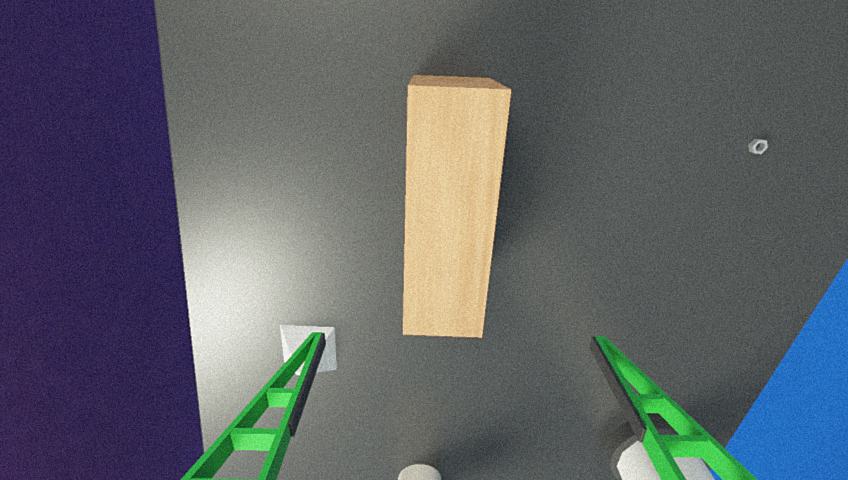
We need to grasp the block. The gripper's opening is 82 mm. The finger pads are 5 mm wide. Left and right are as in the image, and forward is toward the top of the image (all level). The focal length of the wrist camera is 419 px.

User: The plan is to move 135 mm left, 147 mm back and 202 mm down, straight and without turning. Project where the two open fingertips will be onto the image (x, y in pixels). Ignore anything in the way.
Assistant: (243, 326) and (333, 328)

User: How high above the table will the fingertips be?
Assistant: 9 mm

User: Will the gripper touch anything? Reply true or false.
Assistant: false

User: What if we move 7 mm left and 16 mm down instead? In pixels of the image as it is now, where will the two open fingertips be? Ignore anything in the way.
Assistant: (314, 308) and (552, 311)

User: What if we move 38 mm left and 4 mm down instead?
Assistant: (209, 329) and (466, 333)

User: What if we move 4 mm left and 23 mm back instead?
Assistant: (319, 394) and (565, 398)

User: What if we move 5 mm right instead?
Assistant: (342, 338) and (607, 342)

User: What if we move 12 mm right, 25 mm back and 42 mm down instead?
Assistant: (381, 322) and (574, 325)

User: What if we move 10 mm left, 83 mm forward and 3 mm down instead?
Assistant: (250, 44) and (600, 48)

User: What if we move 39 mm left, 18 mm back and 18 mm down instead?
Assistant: (236, 346) and (458, 349)

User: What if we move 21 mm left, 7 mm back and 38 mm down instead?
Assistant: (296, 290) and (501, 293)
